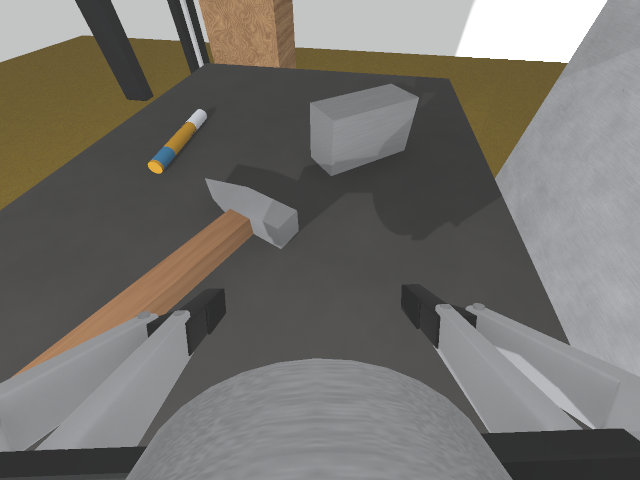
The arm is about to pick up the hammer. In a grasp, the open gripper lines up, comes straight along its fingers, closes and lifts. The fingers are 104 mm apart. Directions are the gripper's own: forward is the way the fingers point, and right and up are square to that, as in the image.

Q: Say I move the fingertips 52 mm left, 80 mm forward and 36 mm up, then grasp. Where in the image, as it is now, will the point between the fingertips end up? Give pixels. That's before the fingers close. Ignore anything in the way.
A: (252, 225)

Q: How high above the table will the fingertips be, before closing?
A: 23 mm

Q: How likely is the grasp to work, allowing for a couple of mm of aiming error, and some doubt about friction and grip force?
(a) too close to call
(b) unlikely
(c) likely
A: b
